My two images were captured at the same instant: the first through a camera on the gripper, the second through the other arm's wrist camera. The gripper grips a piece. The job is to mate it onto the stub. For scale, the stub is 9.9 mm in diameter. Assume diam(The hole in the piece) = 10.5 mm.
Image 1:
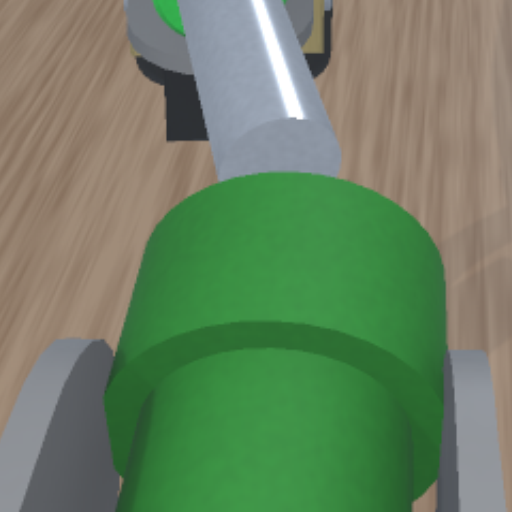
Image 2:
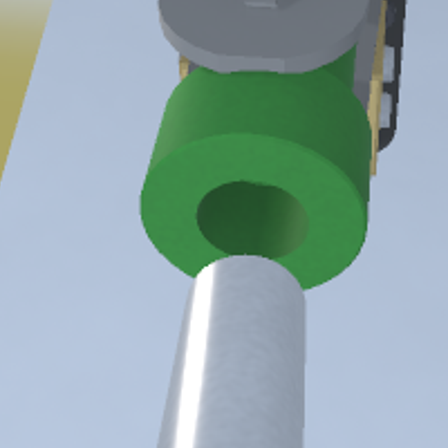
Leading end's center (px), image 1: (294, 280)

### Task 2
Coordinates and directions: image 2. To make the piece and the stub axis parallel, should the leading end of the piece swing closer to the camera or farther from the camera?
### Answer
Closer
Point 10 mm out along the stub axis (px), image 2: (252, 245)
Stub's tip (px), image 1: (281, 168)
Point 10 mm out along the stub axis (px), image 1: (309, 258)
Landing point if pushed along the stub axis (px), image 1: (262, 170)
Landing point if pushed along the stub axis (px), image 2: (244, 292)
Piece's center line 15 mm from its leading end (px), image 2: (270, 114)
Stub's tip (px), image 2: (246, 307)

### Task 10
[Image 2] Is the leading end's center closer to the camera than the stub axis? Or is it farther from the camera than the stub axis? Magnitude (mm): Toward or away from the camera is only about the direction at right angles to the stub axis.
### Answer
1.4 mm closer

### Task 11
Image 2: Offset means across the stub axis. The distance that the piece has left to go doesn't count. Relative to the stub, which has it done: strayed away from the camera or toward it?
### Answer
toward

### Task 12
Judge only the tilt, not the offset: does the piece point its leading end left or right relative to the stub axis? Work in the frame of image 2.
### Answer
Left
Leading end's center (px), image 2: (252, 221)
